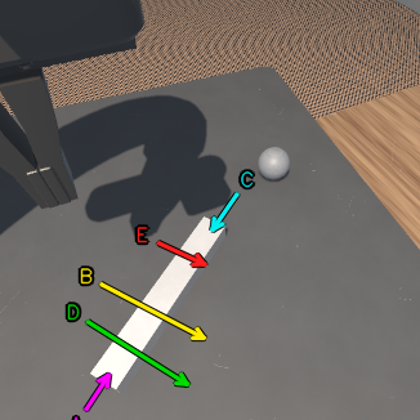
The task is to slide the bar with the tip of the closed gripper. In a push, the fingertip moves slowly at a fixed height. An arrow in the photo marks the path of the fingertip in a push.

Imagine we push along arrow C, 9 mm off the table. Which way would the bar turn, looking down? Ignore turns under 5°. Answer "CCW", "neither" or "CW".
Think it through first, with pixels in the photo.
The push goes from (236, 194) to (212, 229).
In the photo, it goes mostly down.
The center of mass is at (168, 294).
The push's line passes through the center of mass.
Pushing down, through the center of mass, slides it with almost no turn.
Answer: neither
